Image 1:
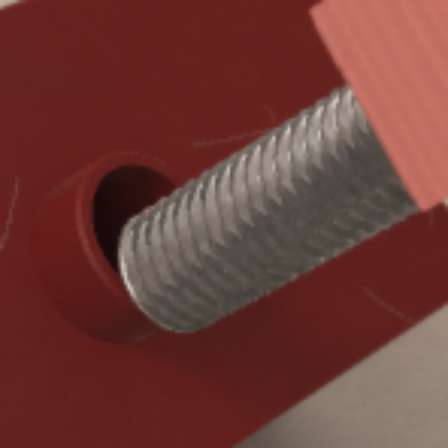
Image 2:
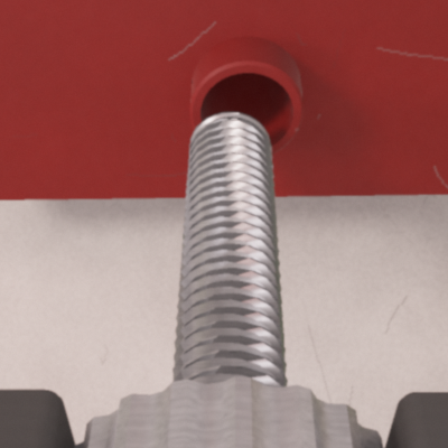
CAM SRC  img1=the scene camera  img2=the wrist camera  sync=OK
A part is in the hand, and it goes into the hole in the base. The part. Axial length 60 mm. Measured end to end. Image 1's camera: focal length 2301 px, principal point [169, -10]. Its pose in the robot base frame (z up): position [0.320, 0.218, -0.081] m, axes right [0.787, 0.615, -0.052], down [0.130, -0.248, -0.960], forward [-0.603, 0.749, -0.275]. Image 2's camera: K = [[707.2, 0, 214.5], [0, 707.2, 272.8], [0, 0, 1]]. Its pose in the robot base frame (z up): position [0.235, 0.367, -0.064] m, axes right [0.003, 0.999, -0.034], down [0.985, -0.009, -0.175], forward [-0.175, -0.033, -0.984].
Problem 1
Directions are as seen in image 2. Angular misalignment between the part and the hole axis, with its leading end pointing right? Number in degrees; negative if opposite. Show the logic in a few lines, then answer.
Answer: Leading end at [230, 145]
30 mm back along its center line: [229, 297]
If it were straight, that would be at [229, 297]
The difference has a component of 0.0 px left
At about 8.72 px/mm, that's 0.0 / 8.72 = 0.0 mm
Its tail end leans asin(0.0 / 30) = 0° that way
Answer: 0

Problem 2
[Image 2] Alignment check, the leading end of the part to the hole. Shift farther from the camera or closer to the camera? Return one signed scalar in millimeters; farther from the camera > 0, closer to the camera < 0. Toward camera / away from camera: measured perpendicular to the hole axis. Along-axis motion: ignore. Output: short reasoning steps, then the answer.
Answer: Image 2: leading end at [230, 145], hole at [246, 114]
Image 1: leading end at [166, 273], hole at [150, 231]
Let g be the gap along the axis, d the offset away from image 2's camera, and s the offset to the right in image 2
s ≈ -2.4 mm
In image 2 it looks 4.2 mm out along the axis: 0.54 g + 0.84 d + 0.02 s = 4.2
In image 1 it looks -0.7 mm out along the axis: 0.71 g - 0.03 d + 0.7 s = -0.7
Solving: g = 1.6 mm, d = 4.1 mm
Answer: -4.1
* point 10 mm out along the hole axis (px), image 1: [219, 189]
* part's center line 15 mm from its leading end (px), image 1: [275, 210]
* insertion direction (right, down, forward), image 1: [-0.62, 0.44, 0.65]
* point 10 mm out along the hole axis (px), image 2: [247, 156]
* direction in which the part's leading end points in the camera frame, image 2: [0.02, -0.71, 0.70]
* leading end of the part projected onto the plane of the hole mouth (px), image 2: [230, 139]
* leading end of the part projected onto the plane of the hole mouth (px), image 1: [155, 279]

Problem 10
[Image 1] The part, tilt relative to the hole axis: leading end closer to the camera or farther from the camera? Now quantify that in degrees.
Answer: 0°
